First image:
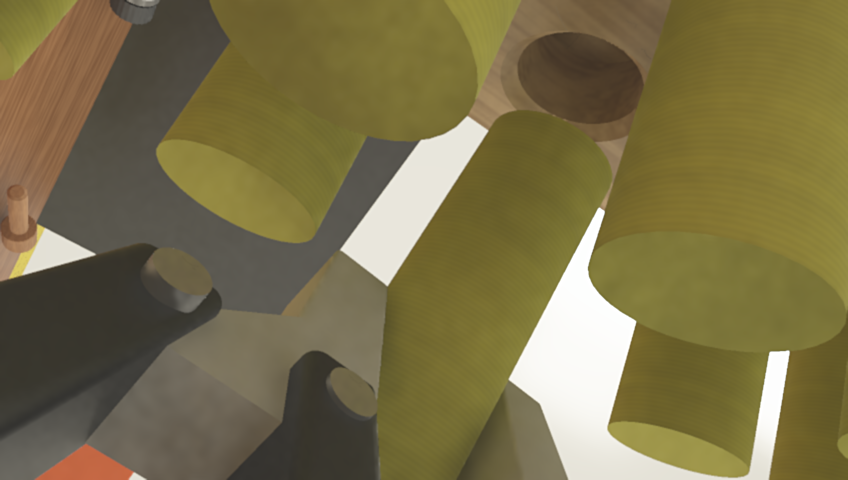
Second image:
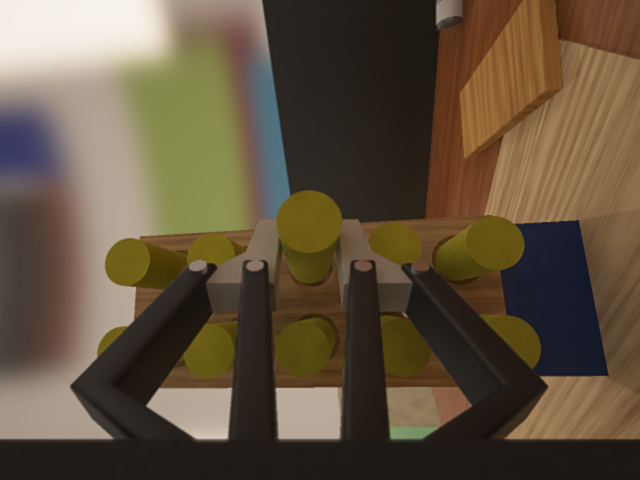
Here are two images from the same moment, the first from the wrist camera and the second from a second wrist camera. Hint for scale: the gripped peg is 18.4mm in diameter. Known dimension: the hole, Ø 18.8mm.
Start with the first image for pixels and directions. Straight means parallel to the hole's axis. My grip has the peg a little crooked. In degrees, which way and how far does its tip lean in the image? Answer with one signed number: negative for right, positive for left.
-8°
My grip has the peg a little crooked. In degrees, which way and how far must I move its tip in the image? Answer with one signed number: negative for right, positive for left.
8°
